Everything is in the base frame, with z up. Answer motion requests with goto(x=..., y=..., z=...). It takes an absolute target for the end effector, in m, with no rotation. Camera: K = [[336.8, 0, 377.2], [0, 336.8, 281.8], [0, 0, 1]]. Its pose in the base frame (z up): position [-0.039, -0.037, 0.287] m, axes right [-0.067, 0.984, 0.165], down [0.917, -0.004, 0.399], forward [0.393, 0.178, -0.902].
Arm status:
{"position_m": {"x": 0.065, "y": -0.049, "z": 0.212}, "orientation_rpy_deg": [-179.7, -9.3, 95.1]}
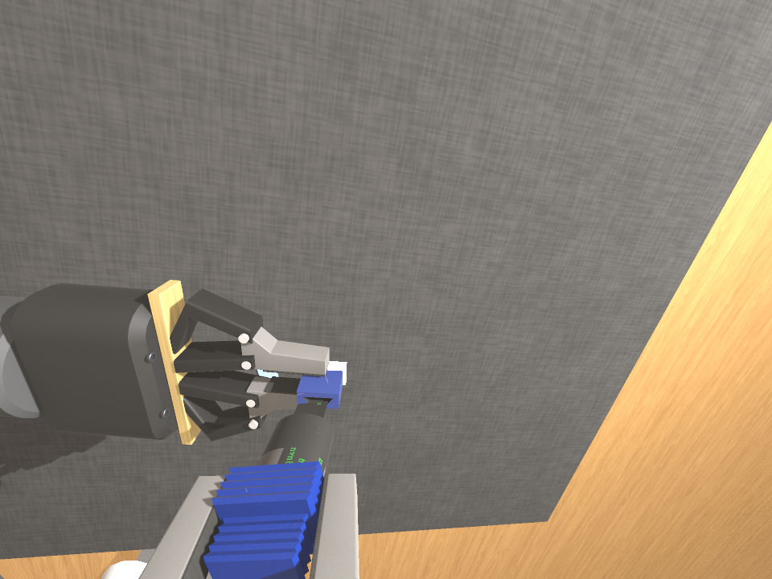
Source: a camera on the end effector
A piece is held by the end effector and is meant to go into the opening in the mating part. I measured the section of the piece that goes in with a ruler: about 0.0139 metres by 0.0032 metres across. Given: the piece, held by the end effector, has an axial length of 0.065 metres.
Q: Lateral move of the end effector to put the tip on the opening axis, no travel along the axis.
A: goto(x=0.072, y=-0.049, z=0.212)
